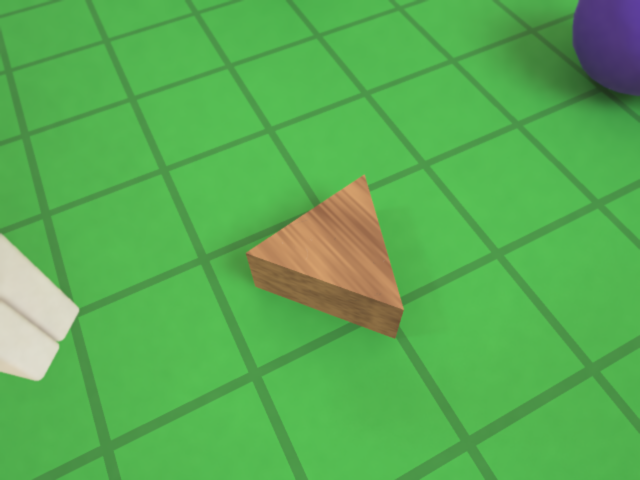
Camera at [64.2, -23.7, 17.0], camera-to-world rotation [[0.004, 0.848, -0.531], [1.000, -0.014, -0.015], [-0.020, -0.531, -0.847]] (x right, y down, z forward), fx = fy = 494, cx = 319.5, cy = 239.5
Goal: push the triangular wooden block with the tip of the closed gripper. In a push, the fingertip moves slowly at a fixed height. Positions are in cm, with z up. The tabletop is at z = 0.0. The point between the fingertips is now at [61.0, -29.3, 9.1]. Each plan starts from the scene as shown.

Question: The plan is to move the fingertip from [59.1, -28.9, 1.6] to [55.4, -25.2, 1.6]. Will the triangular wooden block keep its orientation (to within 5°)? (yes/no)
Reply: no

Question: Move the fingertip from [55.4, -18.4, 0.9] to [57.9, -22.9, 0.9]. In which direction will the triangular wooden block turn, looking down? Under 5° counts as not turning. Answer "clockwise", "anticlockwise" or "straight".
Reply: clockwise

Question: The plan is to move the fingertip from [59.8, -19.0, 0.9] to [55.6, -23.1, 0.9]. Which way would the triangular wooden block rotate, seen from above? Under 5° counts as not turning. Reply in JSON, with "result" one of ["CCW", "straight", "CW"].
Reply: {"result": "CW"}

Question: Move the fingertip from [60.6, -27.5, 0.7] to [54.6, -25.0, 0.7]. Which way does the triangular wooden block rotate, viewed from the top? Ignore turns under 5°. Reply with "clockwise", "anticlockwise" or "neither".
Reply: clockwise
